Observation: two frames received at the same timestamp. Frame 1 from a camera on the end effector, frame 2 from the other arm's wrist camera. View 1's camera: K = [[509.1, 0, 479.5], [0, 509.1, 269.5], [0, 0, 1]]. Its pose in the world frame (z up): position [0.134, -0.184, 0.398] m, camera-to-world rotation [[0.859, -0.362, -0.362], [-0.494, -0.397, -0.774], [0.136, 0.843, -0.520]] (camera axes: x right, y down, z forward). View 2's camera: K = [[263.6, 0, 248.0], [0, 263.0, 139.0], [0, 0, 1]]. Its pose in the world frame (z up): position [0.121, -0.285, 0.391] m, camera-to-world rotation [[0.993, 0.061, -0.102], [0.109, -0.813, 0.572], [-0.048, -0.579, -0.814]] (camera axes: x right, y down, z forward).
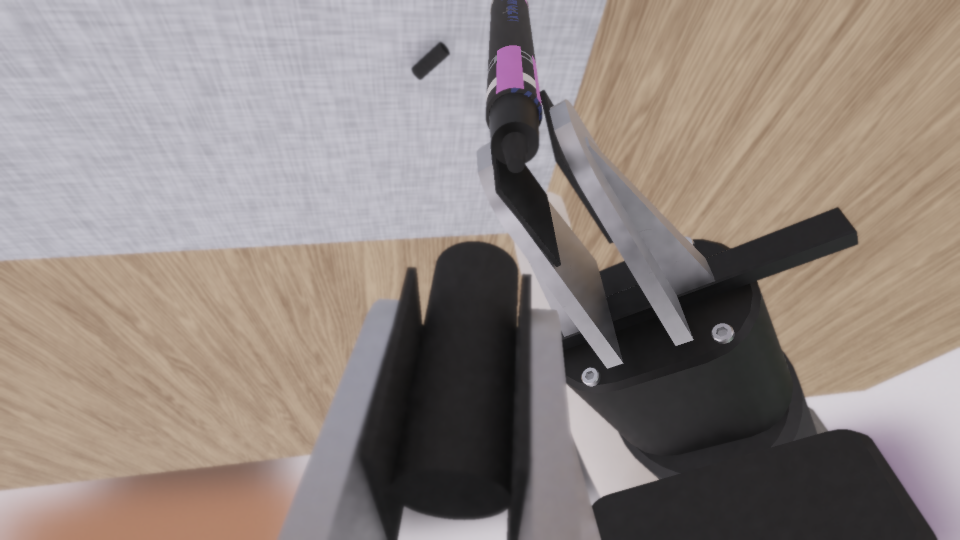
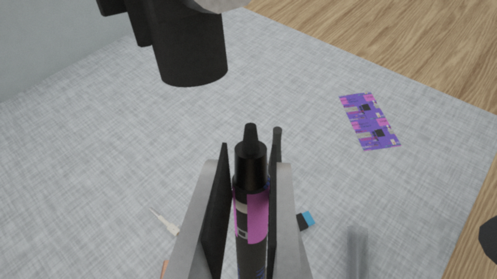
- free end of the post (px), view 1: [515, 165]
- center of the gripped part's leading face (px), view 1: [476, 271]
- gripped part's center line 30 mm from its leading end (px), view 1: [455, 453]
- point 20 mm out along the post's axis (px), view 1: [519, 241]
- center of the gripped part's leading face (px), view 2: [195, 73]
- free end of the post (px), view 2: [250, 125]
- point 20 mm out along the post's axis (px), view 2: [250, 41]
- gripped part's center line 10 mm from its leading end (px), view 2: [184, 19]
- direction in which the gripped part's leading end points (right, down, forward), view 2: [0.07, 0.81, 0.58]
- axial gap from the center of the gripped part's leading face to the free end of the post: 15 mm
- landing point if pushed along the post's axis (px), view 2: [203, 136]
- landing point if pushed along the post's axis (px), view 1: [479, 214]

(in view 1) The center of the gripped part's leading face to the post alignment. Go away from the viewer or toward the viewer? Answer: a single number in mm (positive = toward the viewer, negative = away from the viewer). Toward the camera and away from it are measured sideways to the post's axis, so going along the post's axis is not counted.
10

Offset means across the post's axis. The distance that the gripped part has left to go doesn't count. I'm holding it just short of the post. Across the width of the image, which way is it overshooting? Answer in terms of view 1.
To the left.

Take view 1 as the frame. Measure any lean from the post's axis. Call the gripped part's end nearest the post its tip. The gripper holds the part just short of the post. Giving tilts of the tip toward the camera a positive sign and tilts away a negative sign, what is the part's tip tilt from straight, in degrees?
+2°

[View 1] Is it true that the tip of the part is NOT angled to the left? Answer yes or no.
yes

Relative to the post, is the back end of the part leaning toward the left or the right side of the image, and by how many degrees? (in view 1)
Toward the left side, 3 degrees

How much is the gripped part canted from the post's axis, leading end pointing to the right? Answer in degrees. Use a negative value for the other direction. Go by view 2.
3
